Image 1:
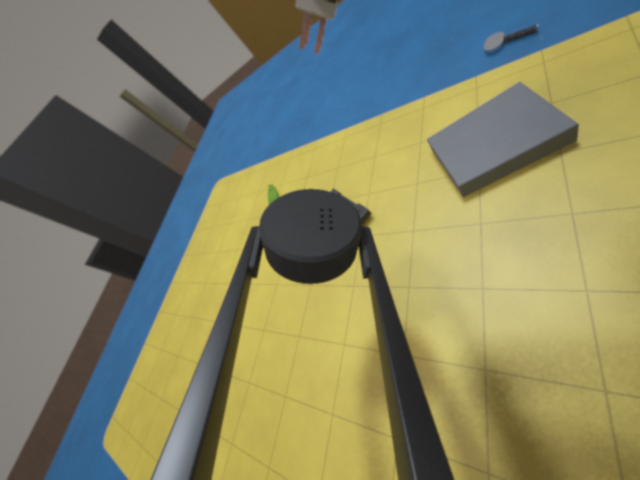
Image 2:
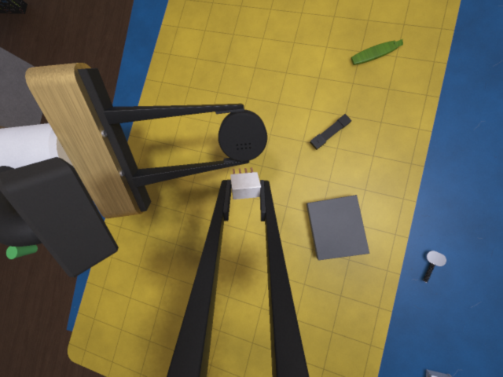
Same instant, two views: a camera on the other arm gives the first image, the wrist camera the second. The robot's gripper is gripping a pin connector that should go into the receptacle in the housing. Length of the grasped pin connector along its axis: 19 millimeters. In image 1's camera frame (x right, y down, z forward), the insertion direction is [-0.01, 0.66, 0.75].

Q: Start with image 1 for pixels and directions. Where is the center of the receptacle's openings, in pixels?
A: (326, 218)

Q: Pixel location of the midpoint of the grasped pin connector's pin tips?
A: (310, 47)

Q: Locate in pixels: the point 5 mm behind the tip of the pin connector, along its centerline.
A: (315, 21)

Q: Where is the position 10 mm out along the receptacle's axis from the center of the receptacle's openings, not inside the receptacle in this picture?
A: (327, 199)

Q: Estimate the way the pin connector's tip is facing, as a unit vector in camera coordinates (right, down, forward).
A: [-0.24, 0.70, 0.67]

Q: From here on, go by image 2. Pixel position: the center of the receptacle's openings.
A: (243, 146)

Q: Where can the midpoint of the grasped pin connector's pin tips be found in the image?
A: (242, 171)

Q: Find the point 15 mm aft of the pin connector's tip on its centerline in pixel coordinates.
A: (245, 188)

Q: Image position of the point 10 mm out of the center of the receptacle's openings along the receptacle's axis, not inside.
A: (243, 150)

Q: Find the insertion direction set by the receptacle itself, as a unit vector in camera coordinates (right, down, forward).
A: [-0.04, -0.51, 0.86]

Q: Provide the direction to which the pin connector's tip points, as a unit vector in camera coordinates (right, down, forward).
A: [-0.15, -0.68, 0.72]

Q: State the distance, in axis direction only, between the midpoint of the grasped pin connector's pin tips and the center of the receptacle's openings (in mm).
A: 57.6 mm

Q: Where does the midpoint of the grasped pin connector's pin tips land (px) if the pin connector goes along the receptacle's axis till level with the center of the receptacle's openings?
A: (242, 140)

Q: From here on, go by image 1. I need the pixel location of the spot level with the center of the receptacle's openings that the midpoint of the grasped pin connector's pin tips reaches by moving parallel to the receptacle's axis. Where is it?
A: (312, 219)

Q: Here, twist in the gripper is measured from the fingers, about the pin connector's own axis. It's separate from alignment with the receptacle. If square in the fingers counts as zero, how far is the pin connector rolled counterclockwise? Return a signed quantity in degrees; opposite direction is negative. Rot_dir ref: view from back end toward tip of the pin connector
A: 0

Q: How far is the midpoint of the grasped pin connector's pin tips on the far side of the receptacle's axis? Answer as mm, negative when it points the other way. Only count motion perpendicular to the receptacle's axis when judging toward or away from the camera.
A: -0.6

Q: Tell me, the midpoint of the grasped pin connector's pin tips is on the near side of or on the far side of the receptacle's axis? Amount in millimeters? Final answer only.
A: Near side, 0.6 mm

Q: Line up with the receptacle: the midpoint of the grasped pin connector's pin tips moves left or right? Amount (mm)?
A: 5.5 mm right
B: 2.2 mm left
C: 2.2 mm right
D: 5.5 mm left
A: A

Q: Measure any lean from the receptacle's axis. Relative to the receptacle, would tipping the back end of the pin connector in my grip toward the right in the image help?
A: No

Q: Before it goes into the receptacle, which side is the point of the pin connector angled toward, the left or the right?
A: It's angled toward the left.

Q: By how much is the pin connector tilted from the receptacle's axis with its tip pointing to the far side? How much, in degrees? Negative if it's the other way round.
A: -6

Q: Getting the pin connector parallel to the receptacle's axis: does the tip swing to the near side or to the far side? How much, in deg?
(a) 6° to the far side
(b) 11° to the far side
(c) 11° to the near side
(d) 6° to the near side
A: a

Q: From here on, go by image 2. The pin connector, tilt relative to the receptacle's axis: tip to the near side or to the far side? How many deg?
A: Near side, 12°

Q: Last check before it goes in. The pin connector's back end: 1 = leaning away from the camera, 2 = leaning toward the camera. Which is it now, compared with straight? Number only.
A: 1
